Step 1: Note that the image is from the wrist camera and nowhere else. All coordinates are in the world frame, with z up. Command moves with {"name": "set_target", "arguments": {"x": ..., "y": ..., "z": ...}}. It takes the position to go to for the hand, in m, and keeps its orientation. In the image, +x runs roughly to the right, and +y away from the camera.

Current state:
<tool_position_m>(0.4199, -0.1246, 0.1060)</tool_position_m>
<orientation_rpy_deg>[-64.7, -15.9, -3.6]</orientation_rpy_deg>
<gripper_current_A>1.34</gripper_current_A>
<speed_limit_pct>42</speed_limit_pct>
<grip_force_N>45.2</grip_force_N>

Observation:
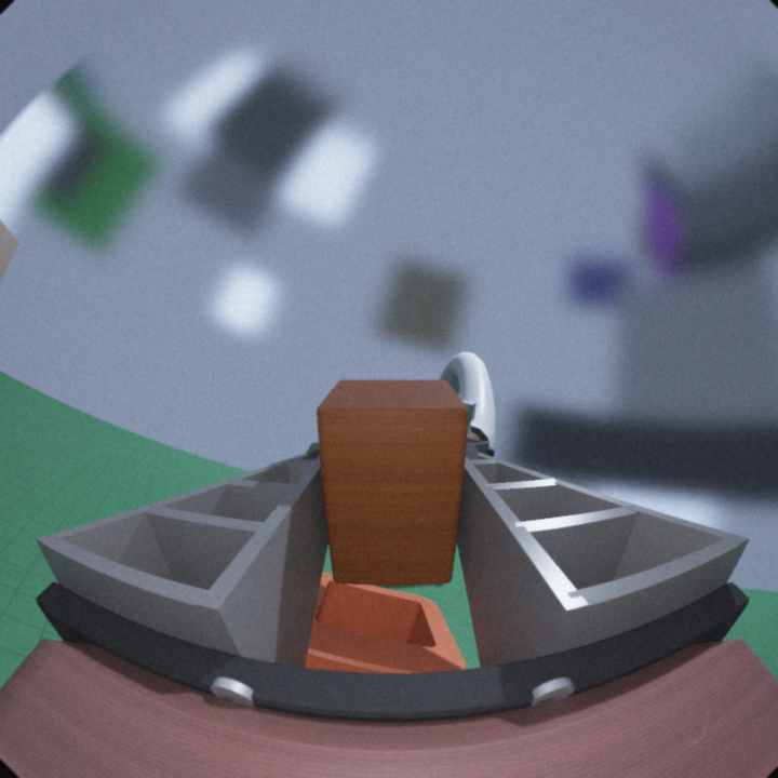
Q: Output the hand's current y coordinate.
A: -0.1246
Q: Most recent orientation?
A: [-64.7, -15.9, -3.6]
